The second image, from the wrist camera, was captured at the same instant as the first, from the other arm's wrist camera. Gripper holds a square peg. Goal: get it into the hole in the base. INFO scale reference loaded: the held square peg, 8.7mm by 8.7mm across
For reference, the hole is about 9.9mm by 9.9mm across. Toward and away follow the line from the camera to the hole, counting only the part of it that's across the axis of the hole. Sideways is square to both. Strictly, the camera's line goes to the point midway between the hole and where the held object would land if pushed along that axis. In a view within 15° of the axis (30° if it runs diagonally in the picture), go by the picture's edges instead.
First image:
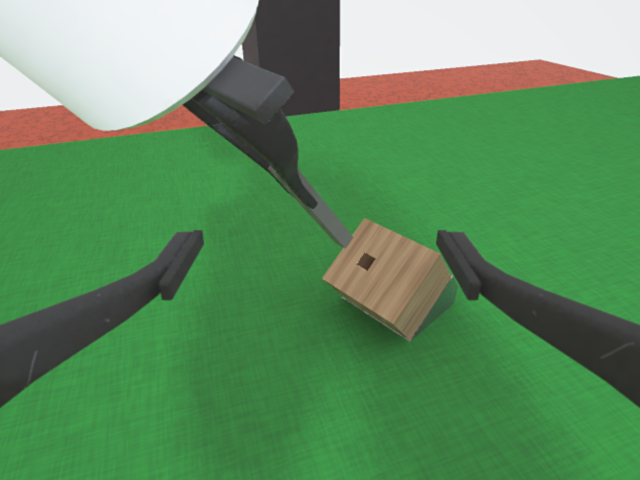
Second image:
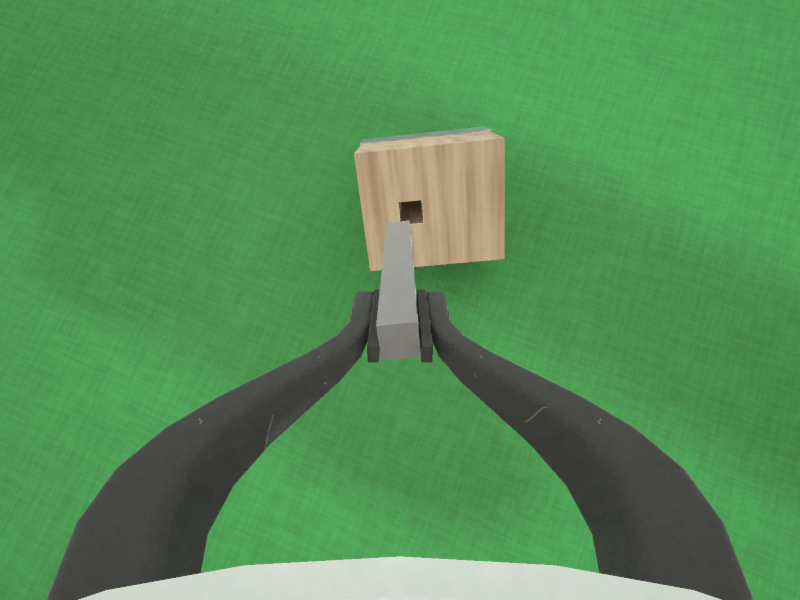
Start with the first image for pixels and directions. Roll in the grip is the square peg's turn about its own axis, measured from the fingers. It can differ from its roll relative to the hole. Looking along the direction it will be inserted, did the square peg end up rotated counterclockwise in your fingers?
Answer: Yes
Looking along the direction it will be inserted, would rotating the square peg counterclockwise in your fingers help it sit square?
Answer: No
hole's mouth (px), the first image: [366, 261]
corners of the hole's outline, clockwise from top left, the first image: [364, 252], [375, 258], [367, 270], [356, 264]
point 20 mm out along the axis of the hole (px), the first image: [354, 248]
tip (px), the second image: [399, 232]
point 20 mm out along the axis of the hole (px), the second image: [411, 225]
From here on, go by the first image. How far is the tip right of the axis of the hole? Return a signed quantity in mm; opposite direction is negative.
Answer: -2
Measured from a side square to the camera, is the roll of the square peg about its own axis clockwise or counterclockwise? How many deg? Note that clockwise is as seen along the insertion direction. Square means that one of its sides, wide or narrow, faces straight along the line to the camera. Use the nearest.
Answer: counterclockwise, 18 degrees
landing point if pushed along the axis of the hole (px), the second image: [400, 214]
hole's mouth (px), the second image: [411, 212]
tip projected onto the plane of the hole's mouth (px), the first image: [360, 258]
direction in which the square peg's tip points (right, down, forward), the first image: [0.43, 0.45, 0.78]
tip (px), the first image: [344, 240]
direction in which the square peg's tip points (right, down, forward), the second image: [0.00, -0.43, 0.90]
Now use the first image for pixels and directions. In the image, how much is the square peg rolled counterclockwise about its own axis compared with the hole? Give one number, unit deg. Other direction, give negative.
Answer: 1
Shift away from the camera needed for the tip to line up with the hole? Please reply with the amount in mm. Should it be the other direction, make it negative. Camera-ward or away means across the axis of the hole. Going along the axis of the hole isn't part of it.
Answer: -5
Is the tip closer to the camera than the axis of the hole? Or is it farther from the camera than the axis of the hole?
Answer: farther
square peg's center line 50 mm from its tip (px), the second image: [399, 285]
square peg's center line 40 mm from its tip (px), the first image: [316, 207]
